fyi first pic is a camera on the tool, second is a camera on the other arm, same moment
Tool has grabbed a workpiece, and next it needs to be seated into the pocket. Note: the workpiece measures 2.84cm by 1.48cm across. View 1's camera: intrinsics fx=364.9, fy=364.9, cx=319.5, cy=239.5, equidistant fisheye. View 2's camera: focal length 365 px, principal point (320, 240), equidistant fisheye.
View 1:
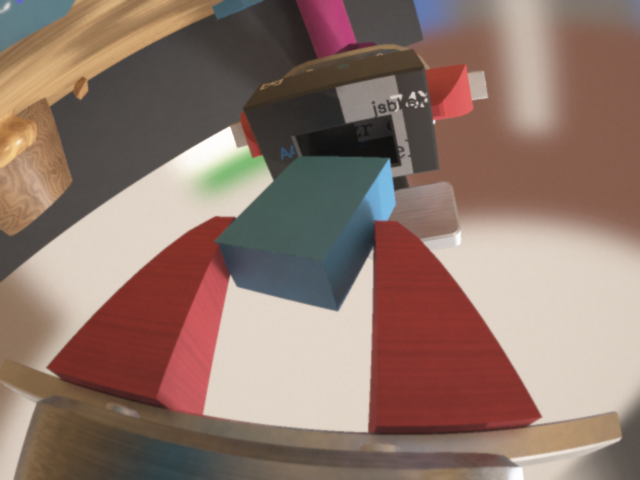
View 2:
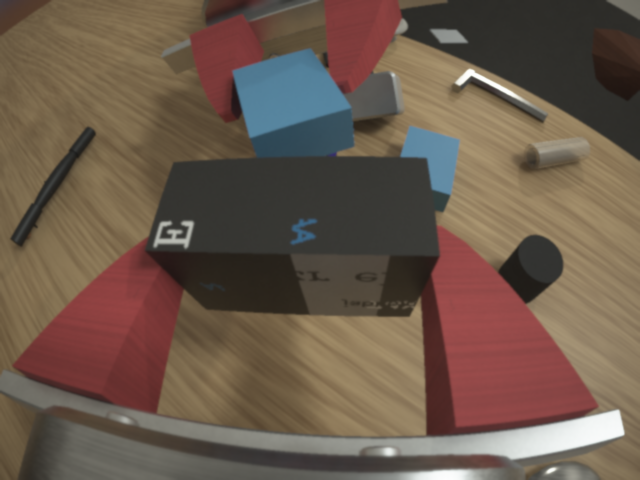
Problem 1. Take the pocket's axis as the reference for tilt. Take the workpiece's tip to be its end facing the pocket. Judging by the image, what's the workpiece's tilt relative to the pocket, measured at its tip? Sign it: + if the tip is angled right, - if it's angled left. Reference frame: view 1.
21°

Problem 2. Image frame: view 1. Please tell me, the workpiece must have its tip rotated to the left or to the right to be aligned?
To the left.

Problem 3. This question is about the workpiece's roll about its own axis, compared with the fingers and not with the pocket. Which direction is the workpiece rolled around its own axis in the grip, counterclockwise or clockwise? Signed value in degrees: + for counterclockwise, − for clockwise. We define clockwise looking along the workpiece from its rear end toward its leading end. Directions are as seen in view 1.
12

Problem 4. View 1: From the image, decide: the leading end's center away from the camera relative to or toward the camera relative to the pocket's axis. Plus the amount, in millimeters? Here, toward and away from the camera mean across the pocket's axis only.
0.2 mm away

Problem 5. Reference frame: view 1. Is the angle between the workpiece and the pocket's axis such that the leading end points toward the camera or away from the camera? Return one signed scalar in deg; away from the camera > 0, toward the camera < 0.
-2

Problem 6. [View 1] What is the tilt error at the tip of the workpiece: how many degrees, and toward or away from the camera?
2° toward the camera
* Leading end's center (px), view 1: (346, 179)
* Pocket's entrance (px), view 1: (347, 150)
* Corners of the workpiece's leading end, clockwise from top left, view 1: (298, 156), (389, 157), (395, 204), (309, 197)
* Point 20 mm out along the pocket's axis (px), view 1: (345, 183)
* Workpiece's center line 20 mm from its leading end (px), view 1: (315, 219)
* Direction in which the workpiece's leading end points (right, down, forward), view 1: [0.44, -0.63, 0.65]
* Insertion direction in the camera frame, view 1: [0.09, -0.67, 0.73]
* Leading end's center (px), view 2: (305, 142)
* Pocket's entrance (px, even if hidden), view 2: (300, 192)
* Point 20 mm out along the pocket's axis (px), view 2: (306, 135)
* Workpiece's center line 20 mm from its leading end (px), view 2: (288, 104)
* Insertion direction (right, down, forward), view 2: [-0.05, 0.87, -0.48]
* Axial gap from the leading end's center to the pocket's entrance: 17.3 mm
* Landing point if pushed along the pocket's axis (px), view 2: (300, 191)
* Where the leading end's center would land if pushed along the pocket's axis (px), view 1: (347, 150)

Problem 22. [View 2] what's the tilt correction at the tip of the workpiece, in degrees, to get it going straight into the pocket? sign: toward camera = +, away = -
-9°
